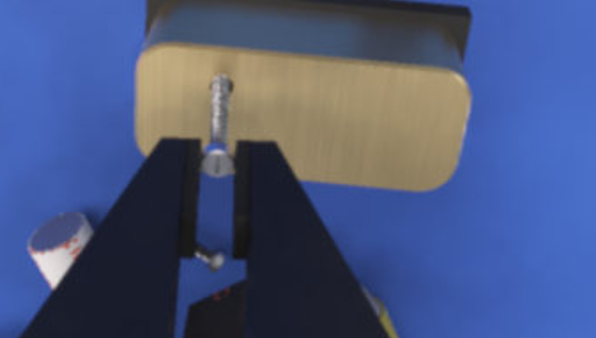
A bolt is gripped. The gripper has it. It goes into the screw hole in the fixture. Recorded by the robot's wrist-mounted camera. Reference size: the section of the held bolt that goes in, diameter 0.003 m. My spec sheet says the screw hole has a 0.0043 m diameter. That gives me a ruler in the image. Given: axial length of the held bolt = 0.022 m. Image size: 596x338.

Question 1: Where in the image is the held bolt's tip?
(221, 80)
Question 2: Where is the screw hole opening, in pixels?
(222, 87)
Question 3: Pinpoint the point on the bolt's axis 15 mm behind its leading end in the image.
(218, 134)
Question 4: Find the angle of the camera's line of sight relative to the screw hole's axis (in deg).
31
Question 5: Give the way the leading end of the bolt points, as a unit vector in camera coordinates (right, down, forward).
[-0.03, -0.56, 0.83]
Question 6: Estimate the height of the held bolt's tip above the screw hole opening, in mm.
2
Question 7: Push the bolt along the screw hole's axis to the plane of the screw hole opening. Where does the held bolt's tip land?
(222, 76)
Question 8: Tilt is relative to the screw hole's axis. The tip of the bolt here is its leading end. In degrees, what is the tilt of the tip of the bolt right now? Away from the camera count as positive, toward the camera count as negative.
-7°
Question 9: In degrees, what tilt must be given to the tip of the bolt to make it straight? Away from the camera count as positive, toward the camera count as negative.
+7°
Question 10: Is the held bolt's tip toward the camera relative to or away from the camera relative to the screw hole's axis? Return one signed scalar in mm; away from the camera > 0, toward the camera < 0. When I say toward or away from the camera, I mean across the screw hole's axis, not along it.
-2
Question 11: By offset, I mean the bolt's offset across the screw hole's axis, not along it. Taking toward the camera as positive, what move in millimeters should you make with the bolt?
-2 mm
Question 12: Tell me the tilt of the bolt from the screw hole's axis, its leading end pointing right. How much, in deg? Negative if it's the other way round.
-6
